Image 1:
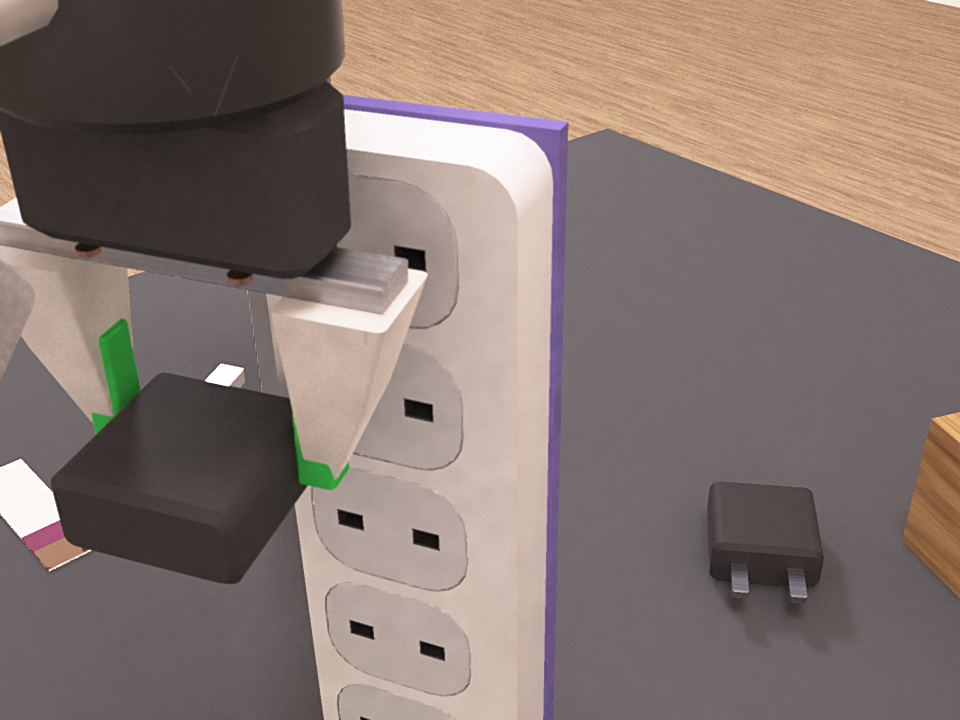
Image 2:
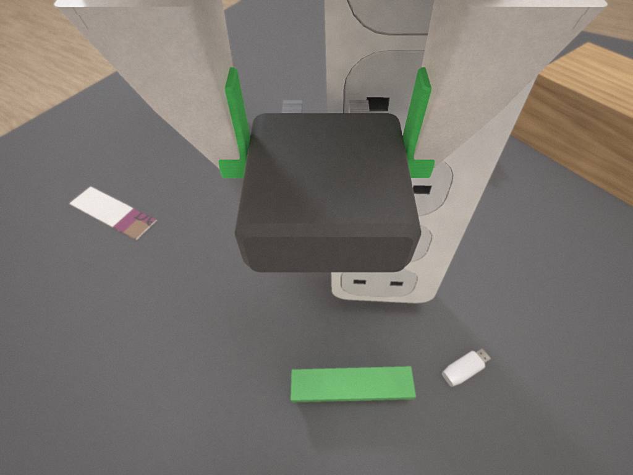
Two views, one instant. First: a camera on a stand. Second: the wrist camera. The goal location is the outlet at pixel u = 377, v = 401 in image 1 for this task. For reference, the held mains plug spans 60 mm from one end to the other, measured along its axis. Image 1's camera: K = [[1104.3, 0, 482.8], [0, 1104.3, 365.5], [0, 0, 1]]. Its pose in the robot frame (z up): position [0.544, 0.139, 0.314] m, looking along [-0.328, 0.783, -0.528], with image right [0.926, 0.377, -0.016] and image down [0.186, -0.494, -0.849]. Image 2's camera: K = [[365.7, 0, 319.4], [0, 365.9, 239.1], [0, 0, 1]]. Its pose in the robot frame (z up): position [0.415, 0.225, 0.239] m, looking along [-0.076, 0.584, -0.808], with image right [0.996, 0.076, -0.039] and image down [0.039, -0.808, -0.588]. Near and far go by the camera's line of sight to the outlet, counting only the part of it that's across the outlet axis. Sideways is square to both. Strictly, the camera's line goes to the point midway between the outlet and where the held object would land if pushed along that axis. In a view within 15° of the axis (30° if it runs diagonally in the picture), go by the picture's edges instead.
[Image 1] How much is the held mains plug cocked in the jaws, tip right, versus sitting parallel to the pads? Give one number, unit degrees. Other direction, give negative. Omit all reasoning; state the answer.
0.0

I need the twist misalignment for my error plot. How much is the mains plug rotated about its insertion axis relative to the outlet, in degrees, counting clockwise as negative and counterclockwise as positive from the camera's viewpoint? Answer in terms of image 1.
-2.3°

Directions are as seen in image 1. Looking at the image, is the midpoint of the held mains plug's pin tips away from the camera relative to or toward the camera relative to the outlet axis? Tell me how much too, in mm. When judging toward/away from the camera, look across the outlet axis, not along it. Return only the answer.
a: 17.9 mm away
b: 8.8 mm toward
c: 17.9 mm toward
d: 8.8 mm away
a

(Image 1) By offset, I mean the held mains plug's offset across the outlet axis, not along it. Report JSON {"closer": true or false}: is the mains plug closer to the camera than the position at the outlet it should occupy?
{"closer": false}

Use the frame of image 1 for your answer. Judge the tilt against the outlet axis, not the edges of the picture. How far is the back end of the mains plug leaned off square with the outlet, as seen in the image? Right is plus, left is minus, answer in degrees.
4.1°
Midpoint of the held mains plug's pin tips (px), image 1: (273, 379)
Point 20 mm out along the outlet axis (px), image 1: (338, 446)
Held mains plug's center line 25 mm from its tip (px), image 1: (224, 437)
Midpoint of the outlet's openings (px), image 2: (410, 104)
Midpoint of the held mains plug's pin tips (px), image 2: (325, 104)
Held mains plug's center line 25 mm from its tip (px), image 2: (326, 155)
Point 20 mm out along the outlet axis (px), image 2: (415, 143)
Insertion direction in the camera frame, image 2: [0.08, -0.81, 0.58]
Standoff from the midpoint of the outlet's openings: 1.2 mm
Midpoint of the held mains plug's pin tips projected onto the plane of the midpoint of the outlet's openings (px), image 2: (325, 102)
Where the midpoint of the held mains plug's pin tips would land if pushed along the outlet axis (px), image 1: (276, 377)

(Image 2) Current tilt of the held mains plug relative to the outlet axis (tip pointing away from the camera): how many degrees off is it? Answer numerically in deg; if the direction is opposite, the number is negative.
-1.5

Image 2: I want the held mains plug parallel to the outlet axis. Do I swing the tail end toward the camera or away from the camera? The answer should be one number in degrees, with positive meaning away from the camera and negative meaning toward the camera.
-1.5

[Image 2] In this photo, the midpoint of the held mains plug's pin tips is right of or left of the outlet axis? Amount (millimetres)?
Left, 28.4 mm
